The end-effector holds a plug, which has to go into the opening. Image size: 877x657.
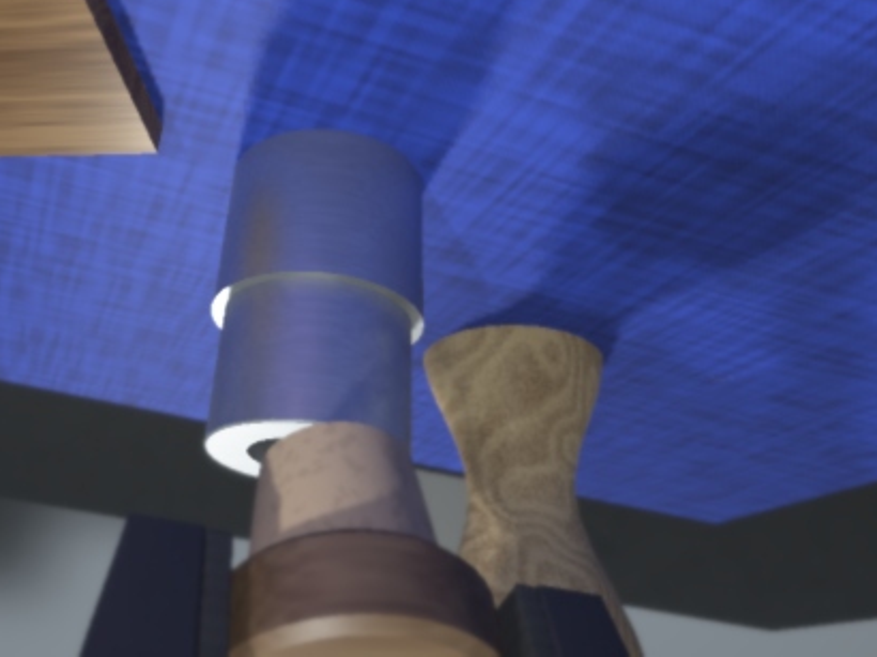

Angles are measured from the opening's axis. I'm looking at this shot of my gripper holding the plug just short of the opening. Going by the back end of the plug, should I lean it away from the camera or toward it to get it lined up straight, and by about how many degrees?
Away from the camera, 22°

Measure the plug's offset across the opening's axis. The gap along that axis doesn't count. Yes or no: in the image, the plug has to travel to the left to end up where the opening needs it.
Yes

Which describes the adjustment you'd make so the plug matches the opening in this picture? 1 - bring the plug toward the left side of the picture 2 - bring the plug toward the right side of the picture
1

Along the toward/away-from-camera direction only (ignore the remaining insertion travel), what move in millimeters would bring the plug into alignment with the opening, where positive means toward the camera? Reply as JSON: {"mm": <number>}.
{"mm": -42}

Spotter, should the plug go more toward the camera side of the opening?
No

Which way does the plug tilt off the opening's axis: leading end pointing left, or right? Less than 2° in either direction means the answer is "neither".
left

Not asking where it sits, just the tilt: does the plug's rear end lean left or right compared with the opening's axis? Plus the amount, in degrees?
right, 6°

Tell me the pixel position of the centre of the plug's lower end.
(336, 474)

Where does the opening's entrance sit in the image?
(306, 457)

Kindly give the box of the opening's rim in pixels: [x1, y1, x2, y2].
[246, 437, 368, 475]

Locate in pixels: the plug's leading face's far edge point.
(335, 521)

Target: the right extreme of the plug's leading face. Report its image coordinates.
(413, 474)

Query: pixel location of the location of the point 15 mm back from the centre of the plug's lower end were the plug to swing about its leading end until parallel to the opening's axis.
(327, 636)

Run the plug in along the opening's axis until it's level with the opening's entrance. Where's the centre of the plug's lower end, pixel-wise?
(342, 352)
